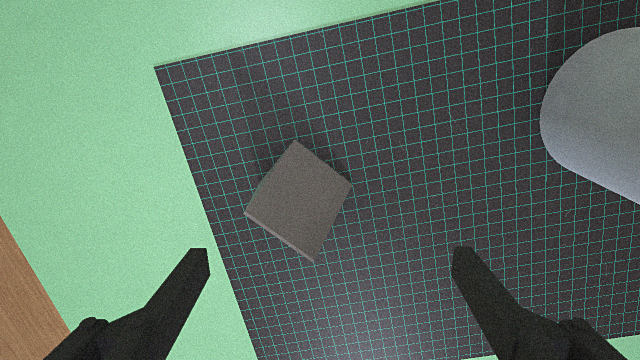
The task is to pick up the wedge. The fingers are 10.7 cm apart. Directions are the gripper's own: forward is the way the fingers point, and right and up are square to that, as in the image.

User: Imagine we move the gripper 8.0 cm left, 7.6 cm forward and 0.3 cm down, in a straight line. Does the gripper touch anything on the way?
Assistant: Yes.

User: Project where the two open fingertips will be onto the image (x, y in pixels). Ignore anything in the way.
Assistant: [125, 200] and [288, 199]
